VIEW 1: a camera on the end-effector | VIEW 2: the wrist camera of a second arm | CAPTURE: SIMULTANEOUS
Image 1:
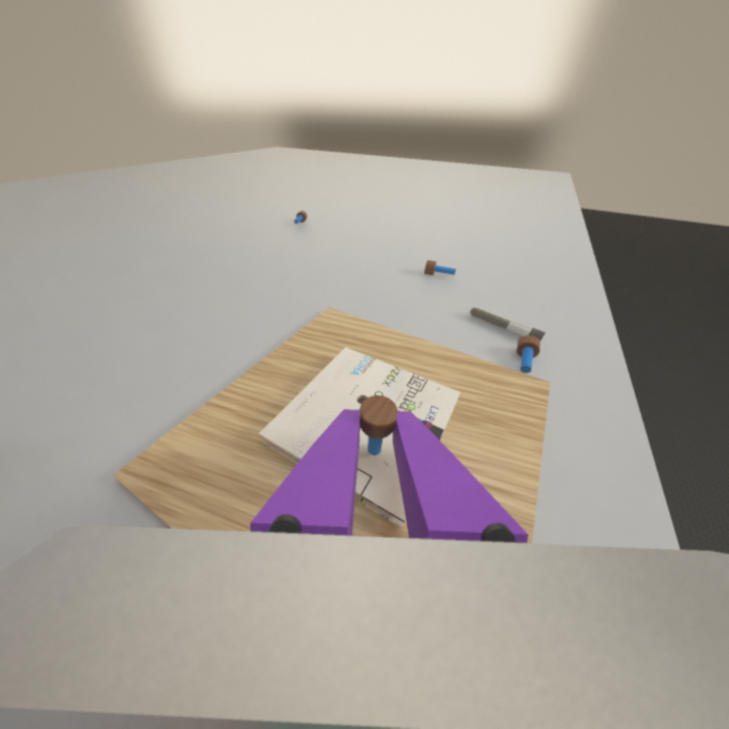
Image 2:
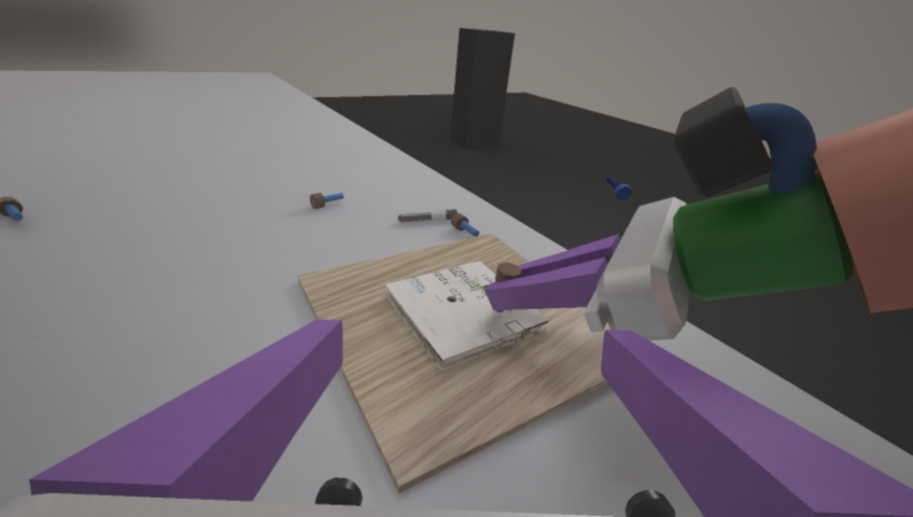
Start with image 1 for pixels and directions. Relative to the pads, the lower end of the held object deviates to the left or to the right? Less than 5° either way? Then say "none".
none
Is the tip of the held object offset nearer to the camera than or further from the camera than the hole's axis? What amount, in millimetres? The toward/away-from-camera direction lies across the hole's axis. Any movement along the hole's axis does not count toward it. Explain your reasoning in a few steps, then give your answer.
Image 1: lower end at x=374, y=448, hole at x=362, y=399
Image 2: lower end at x=499, y=309, hole at x=451, y=299
Let g be the gap along the axis, d the offset away from image 1's camera, and s the offset to the right in image 1
s ≈ 7.2 mm
In image 1 it looks -23.2 mm out along the axis: 0.64 g + 0.77 d - 0.03 s = -23.2
In image 2 it looks 31.6 mm across the axis (right is positive): -0.88 d + 0.47 s = 31.6
Solving: g = 2.7 mm, d = -32.1 mm
So: Nearer, 32.1 mm
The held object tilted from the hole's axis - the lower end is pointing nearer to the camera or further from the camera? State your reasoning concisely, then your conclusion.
If it were straight, the held object would be seen about 31° from end-on
It's seen about 28° from end-on
Its upper end leans 31 - 28 = 3° nearer to the camera, so its lower end points further from the camera
So: Further
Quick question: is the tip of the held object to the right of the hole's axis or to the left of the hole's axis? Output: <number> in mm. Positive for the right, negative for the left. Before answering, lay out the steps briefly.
Lower end at x=374, y=448, hole at x=362, y=399
Gap along the axis ≈ 2.3 mm
Pushed straight in, it lands at x=374, y=451
Its miss has a component of 13.7 px to the right
Scale that way ≈ 1.91 px/mm
Offset = 13.7 / 1.91 = 7.2 mm
So: 7.2
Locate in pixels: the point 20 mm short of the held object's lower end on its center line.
x=376, y=426
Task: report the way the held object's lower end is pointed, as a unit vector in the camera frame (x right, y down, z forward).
[-0.03, 0.70, 0.72]
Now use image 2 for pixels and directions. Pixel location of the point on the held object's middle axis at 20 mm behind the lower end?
x=505, y=284
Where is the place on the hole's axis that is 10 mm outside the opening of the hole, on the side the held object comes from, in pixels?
x=453, y=287
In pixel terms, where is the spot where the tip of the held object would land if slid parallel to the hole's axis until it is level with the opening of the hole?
x=498, y=312
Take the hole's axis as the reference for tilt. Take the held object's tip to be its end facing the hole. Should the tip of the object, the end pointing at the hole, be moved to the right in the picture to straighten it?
Yes
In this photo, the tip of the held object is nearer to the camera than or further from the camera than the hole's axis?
Nearer
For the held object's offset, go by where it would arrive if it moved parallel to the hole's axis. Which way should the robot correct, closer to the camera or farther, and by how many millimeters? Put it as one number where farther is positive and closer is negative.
+6.5 mm
